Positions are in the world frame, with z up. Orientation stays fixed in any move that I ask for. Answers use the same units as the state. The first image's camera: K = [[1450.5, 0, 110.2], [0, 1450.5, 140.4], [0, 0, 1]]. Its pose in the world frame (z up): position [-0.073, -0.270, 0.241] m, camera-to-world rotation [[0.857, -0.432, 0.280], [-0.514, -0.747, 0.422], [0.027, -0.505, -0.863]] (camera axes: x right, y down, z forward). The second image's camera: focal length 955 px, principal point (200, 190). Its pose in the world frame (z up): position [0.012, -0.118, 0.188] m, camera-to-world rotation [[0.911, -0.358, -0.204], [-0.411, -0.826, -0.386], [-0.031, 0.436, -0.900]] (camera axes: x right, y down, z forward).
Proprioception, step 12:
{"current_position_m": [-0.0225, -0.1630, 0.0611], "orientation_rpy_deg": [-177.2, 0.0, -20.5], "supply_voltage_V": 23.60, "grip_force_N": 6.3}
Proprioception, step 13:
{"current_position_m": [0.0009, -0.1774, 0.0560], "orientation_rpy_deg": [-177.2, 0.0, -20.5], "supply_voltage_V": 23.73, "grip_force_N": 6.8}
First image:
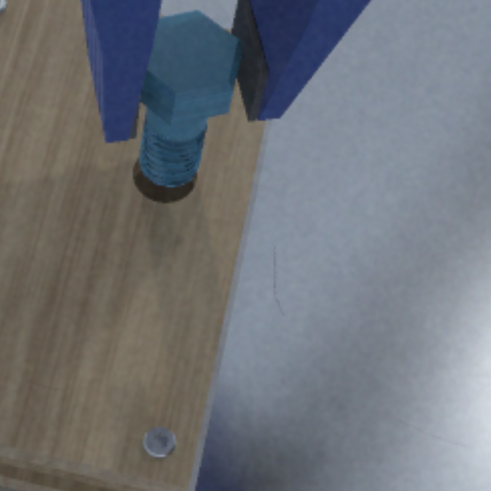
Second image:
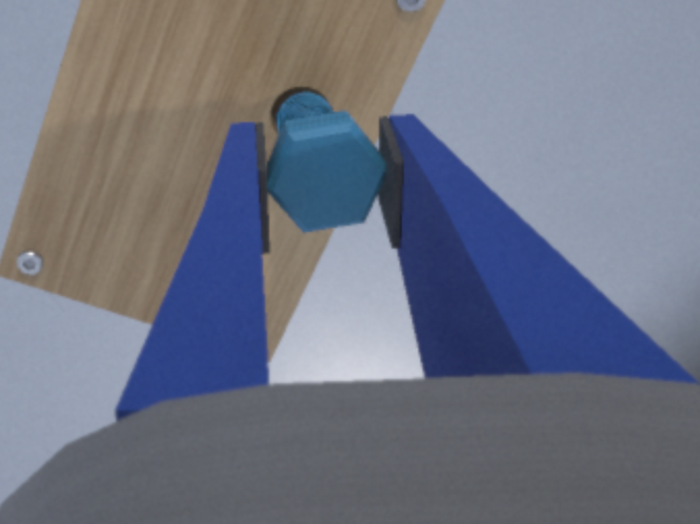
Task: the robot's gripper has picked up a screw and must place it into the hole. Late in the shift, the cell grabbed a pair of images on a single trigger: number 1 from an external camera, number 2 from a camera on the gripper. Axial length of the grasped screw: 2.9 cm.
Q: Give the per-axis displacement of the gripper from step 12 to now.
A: [0.0234, -0.0144, -0.0051]
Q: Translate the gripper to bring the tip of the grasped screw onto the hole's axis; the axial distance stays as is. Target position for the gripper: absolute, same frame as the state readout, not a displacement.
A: [0.0002, -0.1776, 0.0560]
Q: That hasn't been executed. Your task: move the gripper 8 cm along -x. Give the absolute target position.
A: [-0.0791, -0.1774, 0.0560]
